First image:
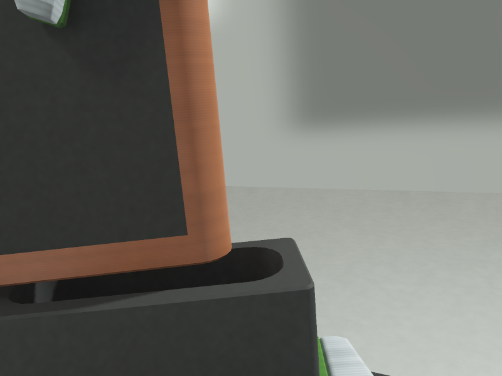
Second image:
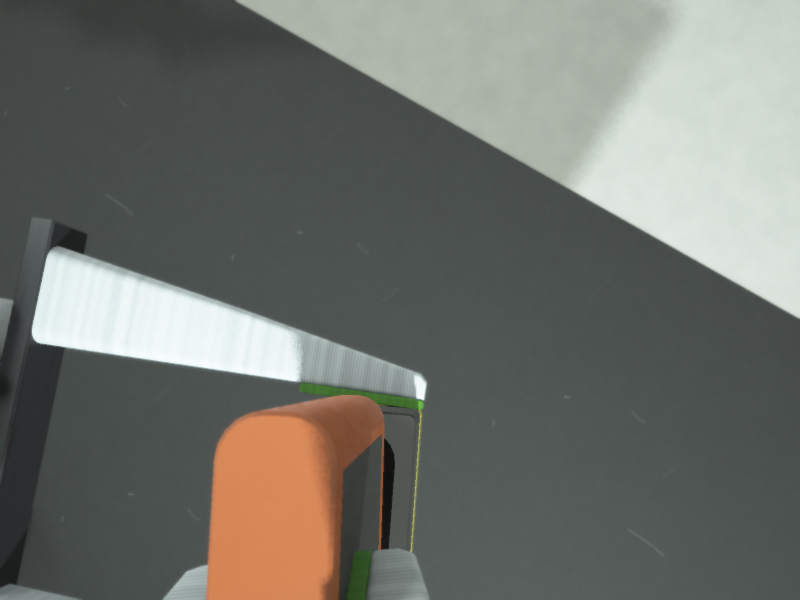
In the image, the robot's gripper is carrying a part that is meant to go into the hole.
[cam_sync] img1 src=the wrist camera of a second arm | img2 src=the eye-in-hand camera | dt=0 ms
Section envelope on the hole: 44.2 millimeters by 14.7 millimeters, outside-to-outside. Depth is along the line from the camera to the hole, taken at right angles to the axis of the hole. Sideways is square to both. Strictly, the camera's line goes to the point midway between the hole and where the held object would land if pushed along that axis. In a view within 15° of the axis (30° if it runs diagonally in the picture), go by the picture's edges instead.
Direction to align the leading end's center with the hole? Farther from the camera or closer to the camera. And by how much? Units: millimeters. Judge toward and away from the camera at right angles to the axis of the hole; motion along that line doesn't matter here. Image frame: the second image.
6.3 mm farther

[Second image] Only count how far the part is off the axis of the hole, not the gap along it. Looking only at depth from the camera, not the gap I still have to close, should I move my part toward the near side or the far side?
Toward the far side.

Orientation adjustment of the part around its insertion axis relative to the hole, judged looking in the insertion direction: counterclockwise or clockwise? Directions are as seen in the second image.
clockwise

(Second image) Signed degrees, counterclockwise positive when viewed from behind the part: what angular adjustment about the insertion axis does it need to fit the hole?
-3

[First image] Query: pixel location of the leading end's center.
[103, 261]

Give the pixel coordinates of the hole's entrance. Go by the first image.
[151, 272]

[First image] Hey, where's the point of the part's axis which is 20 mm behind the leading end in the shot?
[82, 139]

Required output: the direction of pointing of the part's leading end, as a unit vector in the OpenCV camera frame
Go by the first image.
[0.08, 0.97, 0.22]

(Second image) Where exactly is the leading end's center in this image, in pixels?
[347, 512]

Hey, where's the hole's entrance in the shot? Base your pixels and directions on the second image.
[348, 549]

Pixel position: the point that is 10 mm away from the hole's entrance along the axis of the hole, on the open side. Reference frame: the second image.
[340, 565]

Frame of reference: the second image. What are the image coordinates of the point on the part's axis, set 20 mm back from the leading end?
[327, 541]

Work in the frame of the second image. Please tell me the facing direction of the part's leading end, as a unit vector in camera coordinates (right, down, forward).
[0.07, 0.12, 0.99]

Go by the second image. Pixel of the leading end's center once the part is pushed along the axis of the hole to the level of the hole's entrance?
[349, 509]

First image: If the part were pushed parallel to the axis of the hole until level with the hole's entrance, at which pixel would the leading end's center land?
[106, 277]

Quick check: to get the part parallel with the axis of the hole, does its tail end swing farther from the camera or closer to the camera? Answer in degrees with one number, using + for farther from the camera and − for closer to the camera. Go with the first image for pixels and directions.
0
